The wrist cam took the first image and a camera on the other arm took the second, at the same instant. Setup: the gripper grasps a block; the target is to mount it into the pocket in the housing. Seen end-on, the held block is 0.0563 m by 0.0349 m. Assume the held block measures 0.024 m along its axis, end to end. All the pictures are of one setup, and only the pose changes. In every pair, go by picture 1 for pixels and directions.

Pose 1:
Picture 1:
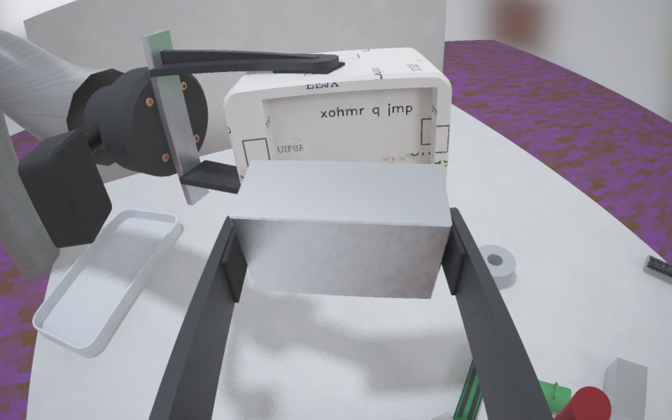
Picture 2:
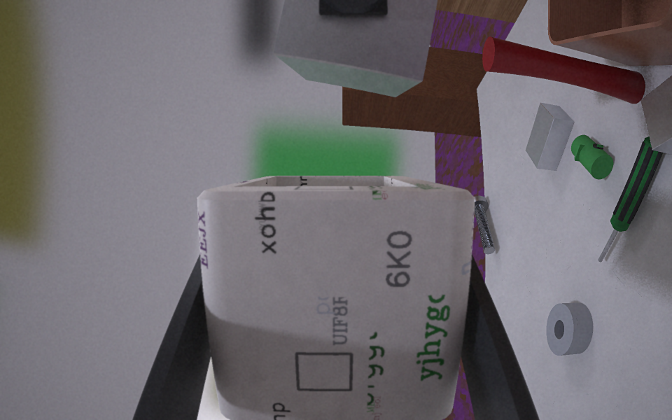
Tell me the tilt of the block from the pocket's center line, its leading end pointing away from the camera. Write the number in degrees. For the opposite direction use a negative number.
-11

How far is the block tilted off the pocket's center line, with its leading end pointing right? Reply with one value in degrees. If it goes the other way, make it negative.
7

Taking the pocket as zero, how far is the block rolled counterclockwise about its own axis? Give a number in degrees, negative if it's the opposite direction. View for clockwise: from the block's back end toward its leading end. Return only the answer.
-2

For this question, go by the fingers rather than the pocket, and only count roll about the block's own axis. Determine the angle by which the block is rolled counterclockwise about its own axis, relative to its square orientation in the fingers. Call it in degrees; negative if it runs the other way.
1

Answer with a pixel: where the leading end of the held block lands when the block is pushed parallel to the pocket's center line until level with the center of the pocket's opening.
(344,160)

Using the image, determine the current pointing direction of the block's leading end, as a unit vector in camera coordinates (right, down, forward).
[0.09, -0.71, 0.69]

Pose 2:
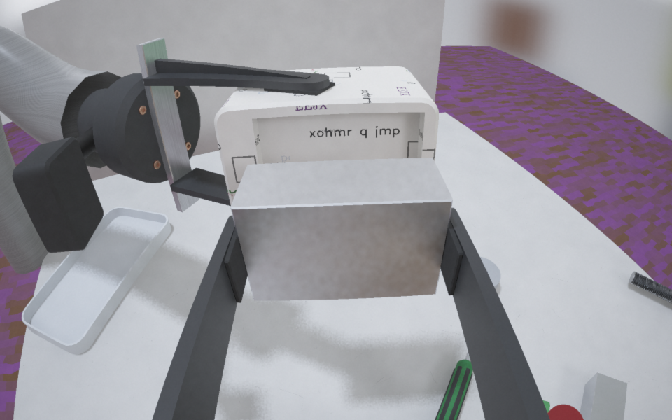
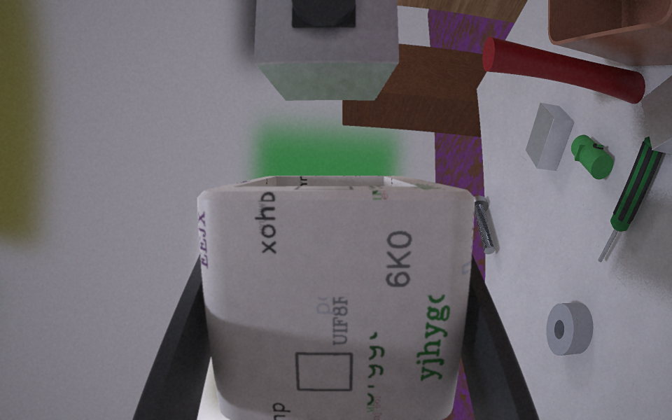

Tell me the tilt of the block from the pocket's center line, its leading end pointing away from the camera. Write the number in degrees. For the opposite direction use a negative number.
0

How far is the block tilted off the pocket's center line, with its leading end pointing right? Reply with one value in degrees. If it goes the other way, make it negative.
0

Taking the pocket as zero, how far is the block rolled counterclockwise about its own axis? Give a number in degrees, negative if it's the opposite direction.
0

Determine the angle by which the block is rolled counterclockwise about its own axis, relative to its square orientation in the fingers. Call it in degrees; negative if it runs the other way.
0

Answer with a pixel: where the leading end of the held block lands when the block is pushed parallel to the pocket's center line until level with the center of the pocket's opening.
(340,165)

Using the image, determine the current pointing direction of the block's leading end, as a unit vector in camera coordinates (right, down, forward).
[-0.01, -0.57, 0.82]
